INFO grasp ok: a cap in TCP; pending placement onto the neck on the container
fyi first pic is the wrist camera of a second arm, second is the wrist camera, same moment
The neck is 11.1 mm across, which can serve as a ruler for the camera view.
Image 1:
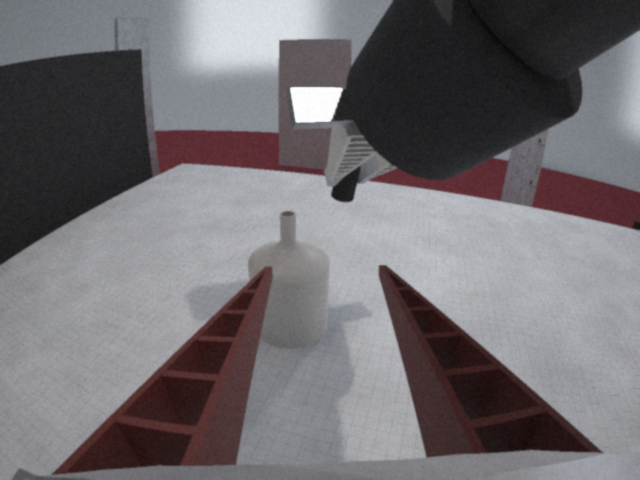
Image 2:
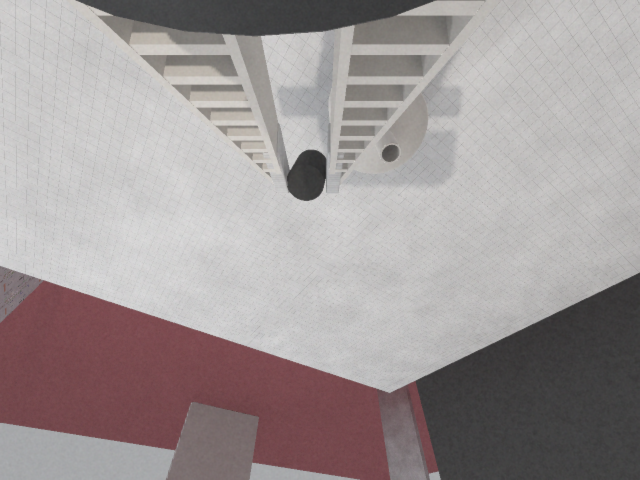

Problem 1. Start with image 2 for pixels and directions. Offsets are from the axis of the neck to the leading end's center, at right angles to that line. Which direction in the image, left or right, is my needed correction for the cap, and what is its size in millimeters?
Right, 39.9 mm
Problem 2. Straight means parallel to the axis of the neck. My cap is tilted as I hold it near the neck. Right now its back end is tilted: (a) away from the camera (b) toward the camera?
b
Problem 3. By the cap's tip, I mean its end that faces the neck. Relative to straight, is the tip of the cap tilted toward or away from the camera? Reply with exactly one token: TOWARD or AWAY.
AWAY
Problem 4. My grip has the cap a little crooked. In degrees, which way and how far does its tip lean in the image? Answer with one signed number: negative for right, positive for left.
-3.2°
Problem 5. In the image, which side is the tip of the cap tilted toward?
Right
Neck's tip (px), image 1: [287, 213]
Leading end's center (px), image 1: [342, 197]
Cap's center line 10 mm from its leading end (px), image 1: [344, 184]
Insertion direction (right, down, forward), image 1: [-0.02, 0.88, 0.47]
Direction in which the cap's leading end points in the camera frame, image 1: [-0.16, 0.82, 0.55]
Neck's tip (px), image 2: [390, 153]
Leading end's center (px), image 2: [312, 165]
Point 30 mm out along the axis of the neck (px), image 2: [404, 181]
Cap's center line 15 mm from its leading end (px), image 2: [308, 175]
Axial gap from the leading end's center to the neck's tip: 6.6 mm
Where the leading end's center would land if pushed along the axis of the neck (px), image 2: [312, 160]
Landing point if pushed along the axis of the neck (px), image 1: [341, 205]
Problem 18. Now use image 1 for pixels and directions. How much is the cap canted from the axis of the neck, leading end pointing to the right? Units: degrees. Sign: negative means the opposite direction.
-7.5
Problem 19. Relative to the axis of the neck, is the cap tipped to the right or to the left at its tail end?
Right
